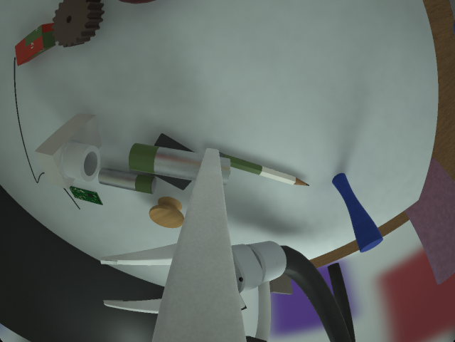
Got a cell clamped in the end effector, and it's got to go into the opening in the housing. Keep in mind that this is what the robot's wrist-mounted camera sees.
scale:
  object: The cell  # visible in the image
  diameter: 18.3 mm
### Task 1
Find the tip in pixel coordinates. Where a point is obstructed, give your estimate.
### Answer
(133,156)

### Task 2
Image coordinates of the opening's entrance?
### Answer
(91,163)

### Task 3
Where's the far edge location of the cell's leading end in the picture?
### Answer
(138,157)

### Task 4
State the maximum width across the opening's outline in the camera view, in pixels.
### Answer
25 px

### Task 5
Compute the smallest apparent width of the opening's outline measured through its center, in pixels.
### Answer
13 px

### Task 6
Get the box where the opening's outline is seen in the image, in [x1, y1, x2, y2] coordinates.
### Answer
[83, 151, 97, 176]

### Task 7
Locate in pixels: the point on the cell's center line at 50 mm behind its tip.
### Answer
(205,168)

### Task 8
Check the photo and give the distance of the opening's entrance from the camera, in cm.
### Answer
14.7 cm

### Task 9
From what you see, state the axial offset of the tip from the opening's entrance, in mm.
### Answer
38 mm

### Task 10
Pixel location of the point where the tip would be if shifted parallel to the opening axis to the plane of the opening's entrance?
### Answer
(90,148)

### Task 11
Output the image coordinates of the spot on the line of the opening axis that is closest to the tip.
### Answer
(133,172)

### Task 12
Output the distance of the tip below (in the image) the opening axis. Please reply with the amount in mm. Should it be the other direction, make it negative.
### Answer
-11

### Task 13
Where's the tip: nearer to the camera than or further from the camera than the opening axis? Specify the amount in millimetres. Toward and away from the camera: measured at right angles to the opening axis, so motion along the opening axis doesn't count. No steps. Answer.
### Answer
Nearer, 4 mm

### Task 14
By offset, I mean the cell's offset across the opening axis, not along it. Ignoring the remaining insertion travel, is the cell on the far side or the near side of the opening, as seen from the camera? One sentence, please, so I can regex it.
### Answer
It is on the near side.

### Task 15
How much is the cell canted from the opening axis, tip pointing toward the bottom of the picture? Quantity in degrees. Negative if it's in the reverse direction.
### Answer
+0.1
